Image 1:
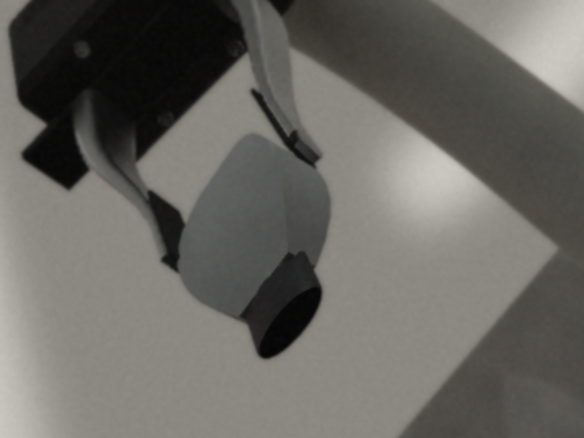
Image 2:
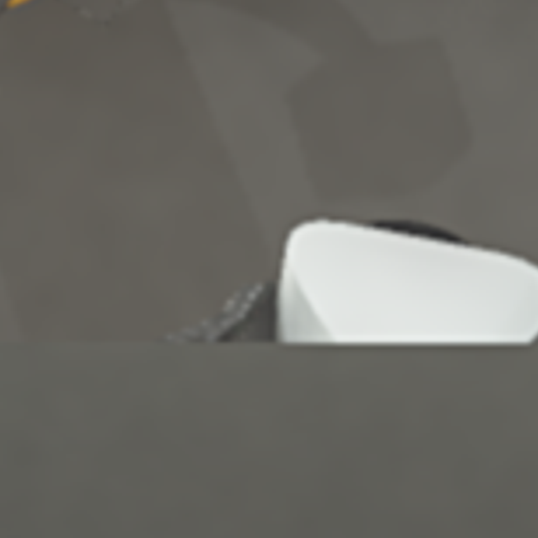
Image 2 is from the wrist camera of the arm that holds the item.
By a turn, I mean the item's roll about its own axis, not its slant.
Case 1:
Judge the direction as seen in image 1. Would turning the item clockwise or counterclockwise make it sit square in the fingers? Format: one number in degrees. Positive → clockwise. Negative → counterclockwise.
11
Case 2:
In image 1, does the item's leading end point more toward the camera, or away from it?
Toward
